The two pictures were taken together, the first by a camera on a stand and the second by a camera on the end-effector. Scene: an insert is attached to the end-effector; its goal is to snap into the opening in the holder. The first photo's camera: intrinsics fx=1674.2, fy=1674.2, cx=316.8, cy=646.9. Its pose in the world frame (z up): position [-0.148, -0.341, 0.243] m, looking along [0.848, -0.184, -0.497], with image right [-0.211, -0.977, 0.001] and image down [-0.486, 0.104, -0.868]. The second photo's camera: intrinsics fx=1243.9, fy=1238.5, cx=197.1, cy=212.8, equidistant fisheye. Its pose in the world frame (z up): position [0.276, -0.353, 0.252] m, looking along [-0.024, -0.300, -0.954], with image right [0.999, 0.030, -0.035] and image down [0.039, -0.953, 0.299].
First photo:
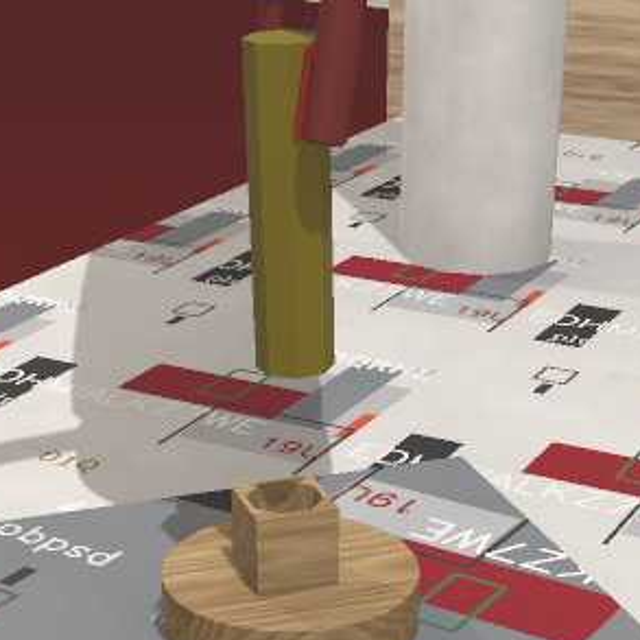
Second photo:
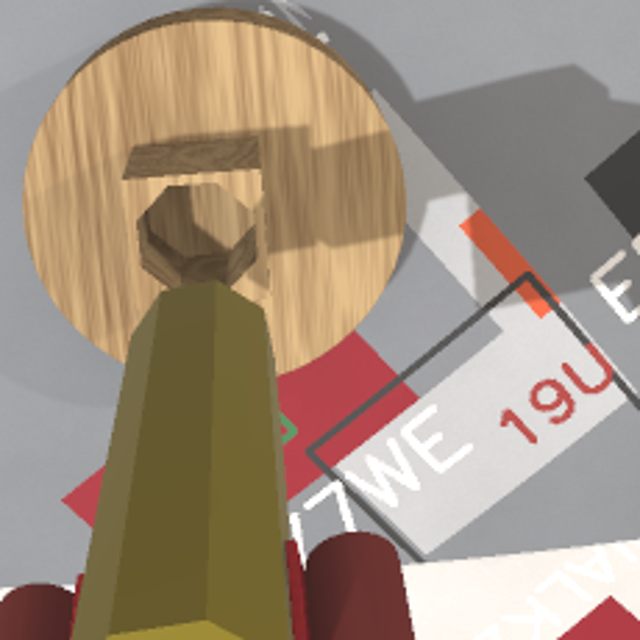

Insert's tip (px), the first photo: [295, 365]
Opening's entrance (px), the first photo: [284, 497]
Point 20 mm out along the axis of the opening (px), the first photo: [284, 430]
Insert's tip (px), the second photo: [203, 347]
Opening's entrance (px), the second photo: [197, 240]
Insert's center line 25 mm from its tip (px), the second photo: [199, 421]
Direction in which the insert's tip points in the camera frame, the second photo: [0.02, -0.28, 0.96]
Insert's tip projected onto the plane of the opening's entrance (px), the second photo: [210, 261]
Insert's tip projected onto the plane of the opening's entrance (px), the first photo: [296, 492]

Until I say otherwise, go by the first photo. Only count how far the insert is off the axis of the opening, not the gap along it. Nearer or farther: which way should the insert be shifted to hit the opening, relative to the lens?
Nearer
